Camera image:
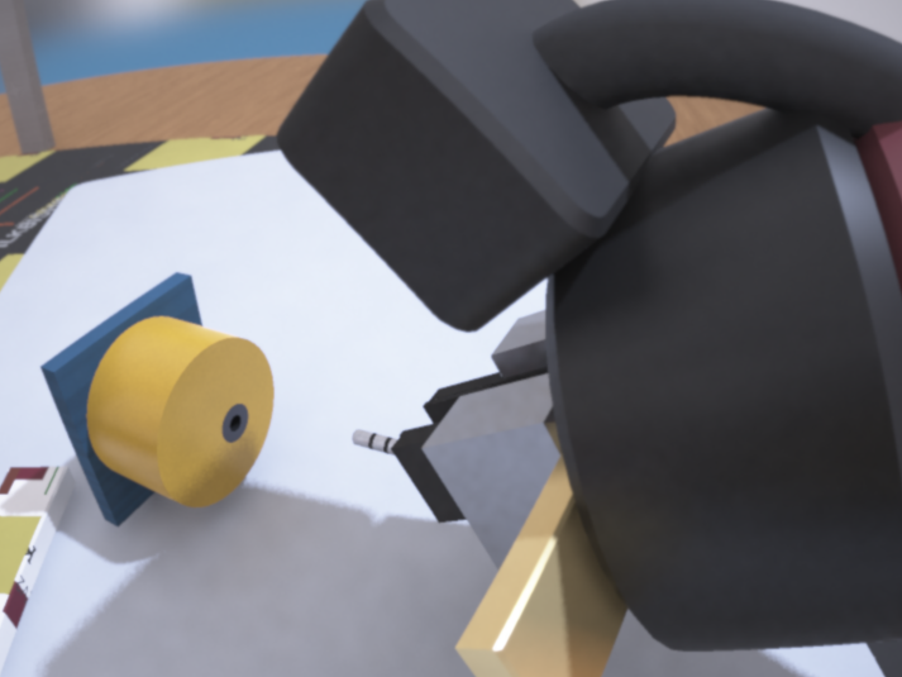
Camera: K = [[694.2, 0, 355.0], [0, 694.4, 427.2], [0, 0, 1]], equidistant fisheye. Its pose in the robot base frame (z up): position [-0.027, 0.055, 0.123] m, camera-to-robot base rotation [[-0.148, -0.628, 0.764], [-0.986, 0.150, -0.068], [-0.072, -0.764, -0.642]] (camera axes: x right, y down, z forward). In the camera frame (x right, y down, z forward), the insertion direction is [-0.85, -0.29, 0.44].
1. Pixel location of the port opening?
[235, 423]
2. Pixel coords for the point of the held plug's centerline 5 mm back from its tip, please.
[375, 441]
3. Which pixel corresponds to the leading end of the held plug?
[354, 436]
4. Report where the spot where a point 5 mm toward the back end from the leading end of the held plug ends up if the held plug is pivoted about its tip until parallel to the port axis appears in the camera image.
[375, 443]
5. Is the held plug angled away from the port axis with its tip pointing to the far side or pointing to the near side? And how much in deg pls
1° to the near side
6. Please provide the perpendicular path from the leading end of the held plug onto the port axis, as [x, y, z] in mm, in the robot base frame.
[-3.2, 2.7, -4.6]
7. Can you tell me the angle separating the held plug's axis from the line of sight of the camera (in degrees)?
65
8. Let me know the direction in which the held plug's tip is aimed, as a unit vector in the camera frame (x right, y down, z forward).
[-0.88, -0.23, 0.42]
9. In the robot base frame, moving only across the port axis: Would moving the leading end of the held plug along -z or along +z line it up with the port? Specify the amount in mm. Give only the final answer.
4.6 mm -z
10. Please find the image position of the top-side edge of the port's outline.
[238, 414]
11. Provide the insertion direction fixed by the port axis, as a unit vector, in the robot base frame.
[0.64, 0.77, 0.00]
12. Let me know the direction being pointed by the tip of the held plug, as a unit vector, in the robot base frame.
[0.60, 0.80, -0.03]
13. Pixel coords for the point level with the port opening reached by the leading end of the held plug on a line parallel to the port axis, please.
[243, 397]
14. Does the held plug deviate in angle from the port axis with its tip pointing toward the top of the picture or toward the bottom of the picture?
down
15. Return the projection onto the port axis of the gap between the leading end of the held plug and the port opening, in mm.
30.5
